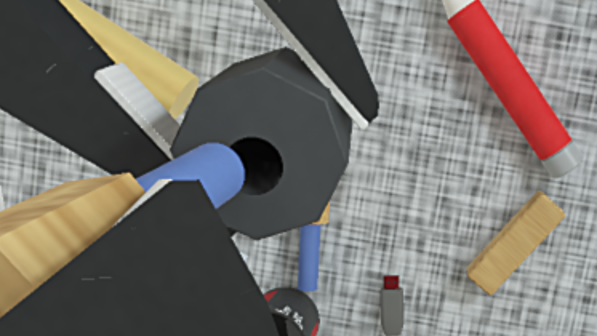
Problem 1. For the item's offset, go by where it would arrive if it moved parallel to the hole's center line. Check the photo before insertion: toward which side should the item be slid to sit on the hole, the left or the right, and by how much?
The right, 6.3 mm
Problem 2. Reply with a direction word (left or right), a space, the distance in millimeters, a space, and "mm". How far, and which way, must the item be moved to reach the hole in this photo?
right 6.3 mm
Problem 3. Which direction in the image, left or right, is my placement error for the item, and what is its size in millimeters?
Left, 6.3 mm
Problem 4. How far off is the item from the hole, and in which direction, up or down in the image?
0.6 mm down
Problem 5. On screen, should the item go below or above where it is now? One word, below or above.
above
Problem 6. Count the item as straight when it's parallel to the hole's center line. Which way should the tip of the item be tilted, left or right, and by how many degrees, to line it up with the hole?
Left, 12 degrees
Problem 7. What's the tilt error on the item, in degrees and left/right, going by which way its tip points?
12° right
